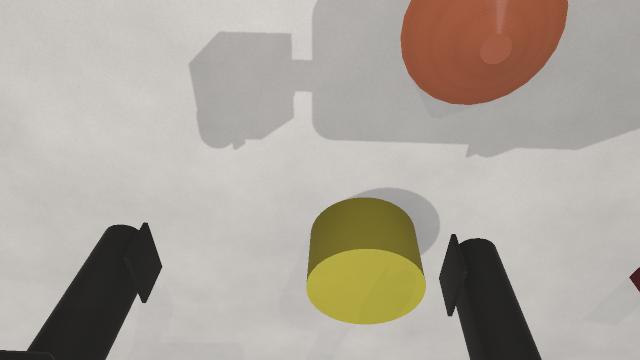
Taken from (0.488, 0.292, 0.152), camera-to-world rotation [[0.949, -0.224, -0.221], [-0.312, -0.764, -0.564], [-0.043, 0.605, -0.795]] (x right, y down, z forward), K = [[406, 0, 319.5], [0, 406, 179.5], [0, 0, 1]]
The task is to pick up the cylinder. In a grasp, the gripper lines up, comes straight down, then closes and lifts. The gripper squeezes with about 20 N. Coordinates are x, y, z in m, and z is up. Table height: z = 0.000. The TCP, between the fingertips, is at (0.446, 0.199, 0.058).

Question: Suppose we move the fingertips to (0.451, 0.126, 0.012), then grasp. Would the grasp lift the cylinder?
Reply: Yes

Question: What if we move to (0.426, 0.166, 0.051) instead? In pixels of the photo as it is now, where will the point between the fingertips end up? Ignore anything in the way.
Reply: (282, 301)

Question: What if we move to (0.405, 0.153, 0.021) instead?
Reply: (260, 272)
